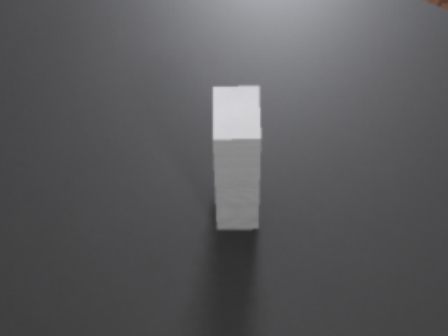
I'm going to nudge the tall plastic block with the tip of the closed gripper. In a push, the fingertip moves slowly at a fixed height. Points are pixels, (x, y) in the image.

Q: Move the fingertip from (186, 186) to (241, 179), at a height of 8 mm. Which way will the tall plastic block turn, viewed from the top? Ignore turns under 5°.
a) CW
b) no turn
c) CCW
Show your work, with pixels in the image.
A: In the image, it goes mostly right.
The center of mass is at (236, 161). Projected to the push's height, it's at (237, 197).
The push's line passes above the center of mass.
Pushing right, above the center of mass, turns it clockwise.
Answer: a
